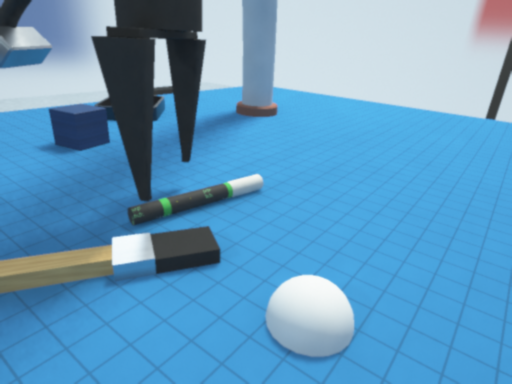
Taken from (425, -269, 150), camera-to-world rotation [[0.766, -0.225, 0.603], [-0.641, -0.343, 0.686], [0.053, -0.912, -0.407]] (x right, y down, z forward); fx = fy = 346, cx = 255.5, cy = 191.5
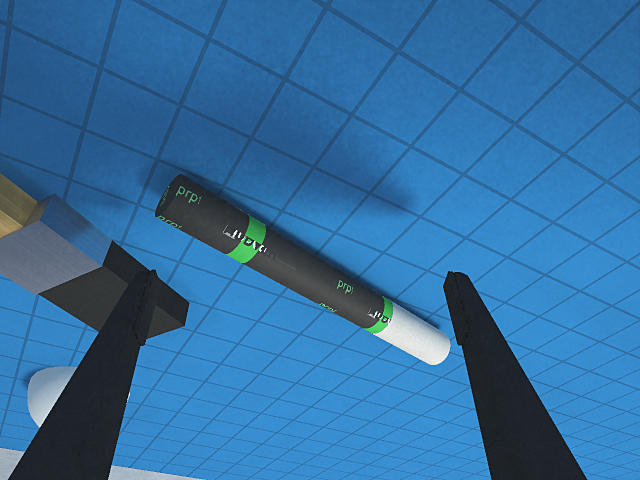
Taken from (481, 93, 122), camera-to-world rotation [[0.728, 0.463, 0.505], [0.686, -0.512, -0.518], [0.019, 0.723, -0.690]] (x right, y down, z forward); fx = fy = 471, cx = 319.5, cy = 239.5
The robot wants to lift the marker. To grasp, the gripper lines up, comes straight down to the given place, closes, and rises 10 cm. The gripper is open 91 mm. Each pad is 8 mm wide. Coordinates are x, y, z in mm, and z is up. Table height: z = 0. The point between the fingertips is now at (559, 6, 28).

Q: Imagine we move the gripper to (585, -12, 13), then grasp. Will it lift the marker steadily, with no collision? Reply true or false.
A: false

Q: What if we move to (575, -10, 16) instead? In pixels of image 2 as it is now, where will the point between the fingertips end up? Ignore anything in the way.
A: (308, 289)

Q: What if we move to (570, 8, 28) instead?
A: (334, 289)

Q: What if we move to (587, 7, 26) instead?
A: (366, 307)

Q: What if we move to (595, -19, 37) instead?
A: (331, 368)

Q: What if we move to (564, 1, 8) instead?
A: (306, 246)

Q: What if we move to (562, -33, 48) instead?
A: (232, 384)
